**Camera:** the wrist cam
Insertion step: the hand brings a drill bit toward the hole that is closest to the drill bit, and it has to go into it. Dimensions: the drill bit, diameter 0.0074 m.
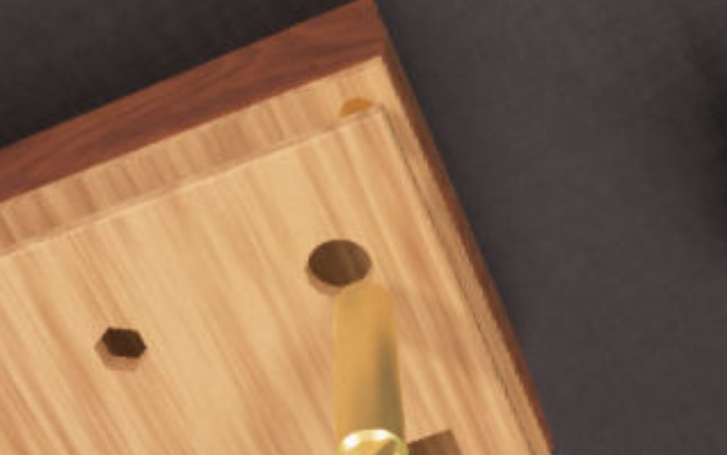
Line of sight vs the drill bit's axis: 31.0°
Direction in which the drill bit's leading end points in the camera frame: [-0.04, -0.40, 0.91]
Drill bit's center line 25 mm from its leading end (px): [370, 427]
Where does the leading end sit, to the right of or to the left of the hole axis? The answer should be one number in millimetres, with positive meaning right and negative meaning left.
+3.1
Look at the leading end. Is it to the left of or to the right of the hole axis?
Right
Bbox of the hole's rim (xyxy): [306, 240, 372, 299]
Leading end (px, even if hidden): [363, 304]
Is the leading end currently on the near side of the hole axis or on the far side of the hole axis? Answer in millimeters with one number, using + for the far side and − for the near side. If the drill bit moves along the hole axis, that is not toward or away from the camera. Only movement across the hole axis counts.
+3.9
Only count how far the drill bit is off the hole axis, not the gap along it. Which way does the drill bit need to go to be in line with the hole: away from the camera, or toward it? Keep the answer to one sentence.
It needs to go toward the camera.
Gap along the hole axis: 1.4 mm
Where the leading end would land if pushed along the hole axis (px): [363, 298]
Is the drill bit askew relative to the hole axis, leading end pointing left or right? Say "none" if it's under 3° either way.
none
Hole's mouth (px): [339, 270]
